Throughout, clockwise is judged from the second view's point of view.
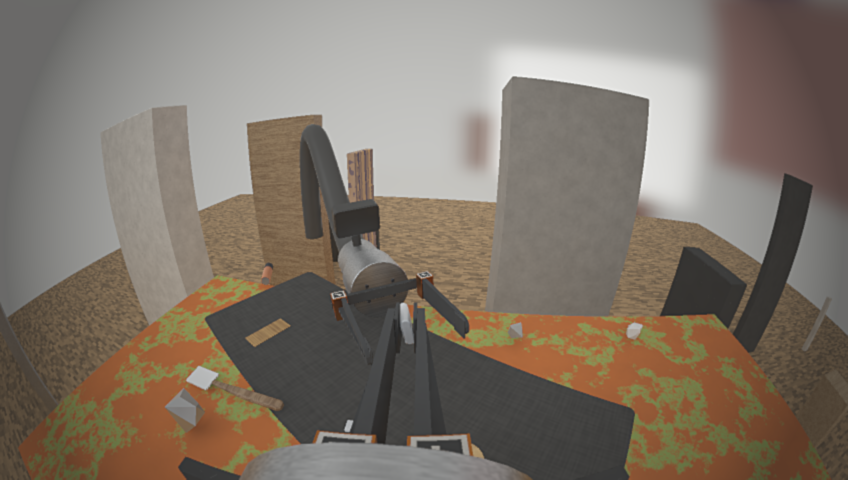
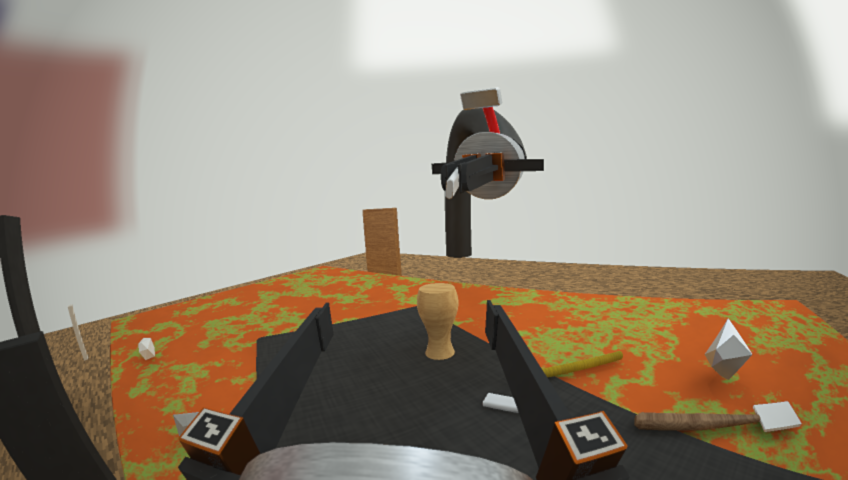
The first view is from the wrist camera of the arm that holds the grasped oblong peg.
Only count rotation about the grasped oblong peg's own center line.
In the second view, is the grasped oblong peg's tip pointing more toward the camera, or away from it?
toward
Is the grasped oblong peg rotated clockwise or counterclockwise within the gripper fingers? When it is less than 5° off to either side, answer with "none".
clockwise
